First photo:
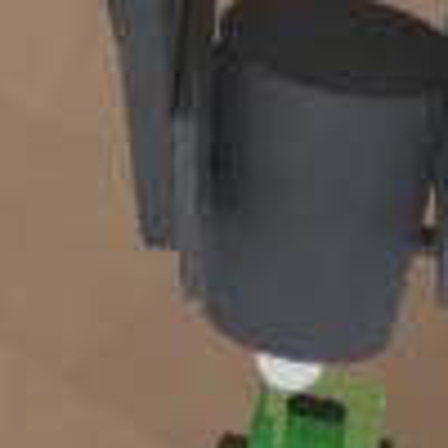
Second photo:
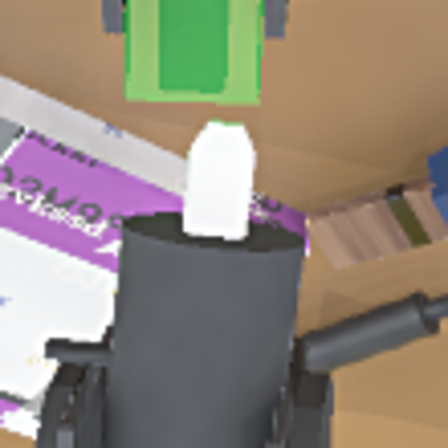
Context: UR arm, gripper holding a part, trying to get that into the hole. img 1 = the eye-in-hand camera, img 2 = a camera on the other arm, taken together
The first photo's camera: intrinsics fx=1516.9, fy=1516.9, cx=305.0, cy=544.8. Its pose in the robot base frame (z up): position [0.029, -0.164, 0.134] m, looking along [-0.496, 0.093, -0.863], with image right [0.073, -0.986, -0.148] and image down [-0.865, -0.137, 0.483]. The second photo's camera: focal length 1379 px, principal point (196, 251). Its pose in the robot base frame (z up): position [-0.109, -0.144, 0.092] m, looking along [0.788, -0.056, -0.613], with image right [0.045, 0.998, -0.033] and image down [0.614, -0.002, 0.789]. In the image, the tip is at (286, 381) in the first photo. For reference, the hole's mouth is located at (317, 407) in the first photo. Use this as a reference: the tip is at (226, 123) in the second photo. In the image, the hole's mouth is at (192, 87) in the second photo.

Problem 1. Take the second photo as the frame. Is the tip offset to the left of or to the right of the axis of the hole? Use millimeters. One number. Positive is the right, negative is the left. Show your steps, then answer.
Tip at (226, 123), hole at (192, 87)
Gap along the axis ≈ 3.0 mm
Pushed straight in, it lands at (227, 89)
Its miss has a component of 35.2 px to the right
Scale that way ≈ 12.06 px/mm
Offset = 35.2 / 12.06 = 2.9 mm
=> 2.9

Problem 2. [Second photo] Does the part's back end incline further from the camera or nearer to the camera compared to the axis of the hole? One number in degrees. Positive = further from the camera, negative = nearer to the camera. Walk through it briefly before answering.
Tip at (226, 123)
20 mm back along its center line: (201, 341)
If it were straight, that would be at (217, 335)
The difference has a component of 7.4 px nearer to the camera
At about 5.22 px/mm, that's 7.4 / 5.22 = 1.4 mm
Its back end leans asin(1.4 / 20) = 4° that way, so its tip points further from the camera
=> -4

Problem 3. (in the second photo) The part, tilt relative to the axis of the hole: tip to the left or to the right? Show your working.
Tip at (226, 123)
20 mm back along its center line: (201, 341)
If it were straight, that would be at (217, 335)
The difference has a component of 15.4 px to the left
At about 11.21 px/mm, that's 15.4 / 11.21 = 1.4 mm
Its back end leans asin(1.4 / 20) = 4° that way, so its tip points to the right
=> Right

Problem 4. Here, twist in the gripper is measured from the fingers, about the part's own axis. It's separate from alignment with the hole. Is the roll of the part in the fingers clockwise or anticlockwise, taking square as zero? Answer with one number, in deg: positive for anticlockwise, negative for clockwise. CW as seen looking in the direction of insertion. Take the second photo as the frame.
-8

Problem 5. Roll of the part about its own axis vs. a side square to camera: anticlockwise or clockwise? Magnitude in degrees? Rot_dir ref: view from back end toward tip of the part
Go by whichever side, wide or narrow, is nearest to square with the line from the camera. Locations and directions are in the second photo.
Can't tell exactly from this view: somewhere between 17 degrees clockwise and 13 degrees anticlockwise. I'd look again from closer, or from another side.
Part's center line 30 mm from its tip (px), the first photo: (325, 146)
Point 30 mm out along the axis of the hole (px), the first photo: (340, 157)
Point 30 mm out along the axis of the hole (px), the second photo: (182, 401)
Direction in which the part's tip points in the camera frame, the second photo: [0.10, -0.93, -0.34]
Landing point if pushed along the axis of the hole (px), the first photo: (285, 402)
